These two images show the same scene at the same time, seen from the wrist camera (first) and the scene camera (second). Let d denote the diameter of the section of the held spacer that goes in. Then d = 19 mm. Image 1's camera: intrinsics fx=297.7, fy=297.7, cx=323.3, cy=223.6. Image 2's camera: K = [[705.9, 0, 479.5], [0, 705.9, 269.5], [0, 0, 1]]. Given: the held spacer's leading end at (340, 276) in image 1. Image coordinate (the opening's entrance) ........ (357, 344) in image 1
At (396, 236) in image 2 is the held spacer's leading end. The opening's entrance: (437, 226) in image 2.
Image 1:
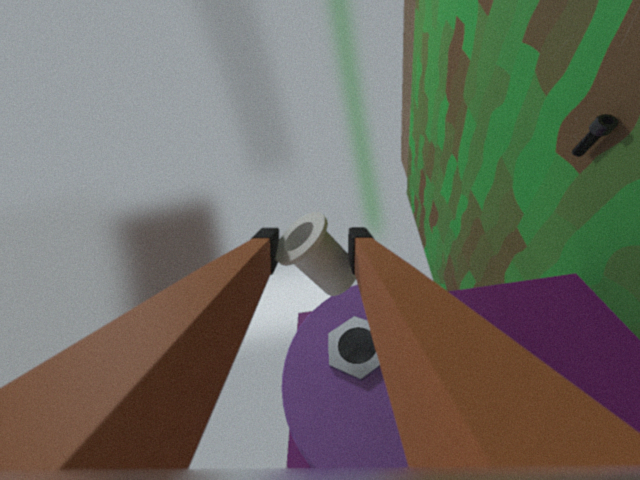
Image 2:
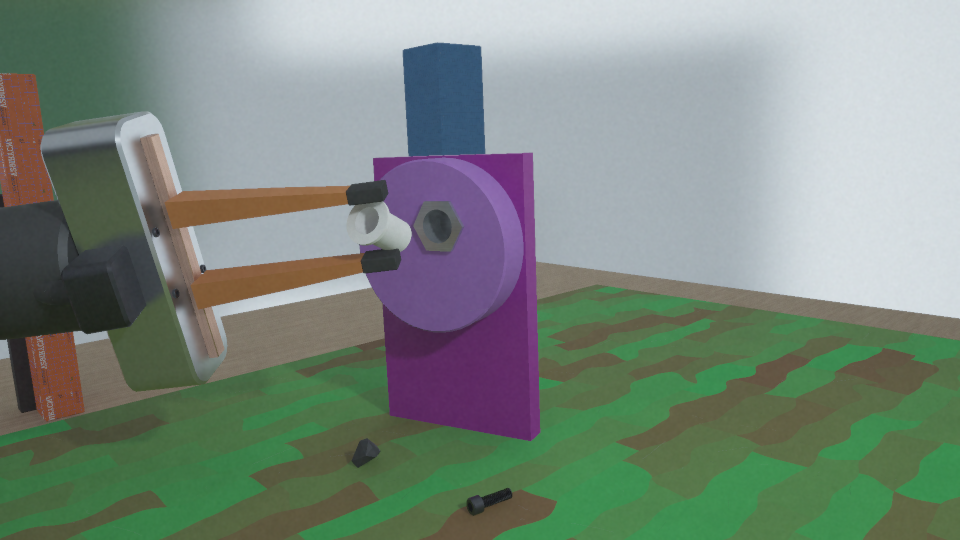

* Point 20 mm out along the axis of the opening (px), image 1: (351, 321)
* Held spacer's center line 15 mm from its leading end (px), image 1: (319, 256)
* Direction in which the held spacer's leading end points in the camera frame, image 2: [0.44, 0.26, 0.86]
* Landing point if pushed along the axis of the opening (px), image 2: (442, 226)
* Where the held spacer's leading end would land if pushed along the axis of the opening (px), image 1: (356, 338)
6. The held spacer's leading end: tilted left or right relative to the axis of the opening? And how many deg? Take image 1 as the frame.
25° right
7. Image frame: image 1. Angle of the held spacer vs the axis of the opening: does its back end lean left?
Yes
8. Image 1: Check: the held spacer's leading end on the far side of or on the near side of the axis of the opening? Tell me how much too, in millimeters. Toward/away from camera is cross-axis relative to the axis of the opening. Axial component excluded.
3.5 mm to the far side
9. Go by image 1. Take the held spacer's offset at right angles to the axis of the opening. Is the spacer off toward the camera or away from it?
away
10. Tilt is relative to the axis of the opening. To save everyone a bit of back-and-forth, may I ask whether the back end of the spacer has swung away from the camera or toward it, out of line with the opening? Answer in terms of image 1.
Away
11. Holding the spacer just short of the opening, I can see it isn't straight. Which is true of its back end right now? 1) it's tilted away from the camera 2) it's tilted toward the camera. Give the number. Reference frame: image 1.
1
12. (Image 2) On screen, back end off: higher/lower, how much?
Higher, 24°
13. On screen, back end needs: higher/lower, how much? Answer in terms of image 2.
Lower, 24°
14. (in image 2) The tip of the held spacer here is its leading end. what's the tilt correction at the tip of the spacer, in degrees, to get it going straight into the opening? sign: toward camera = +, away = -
+6°
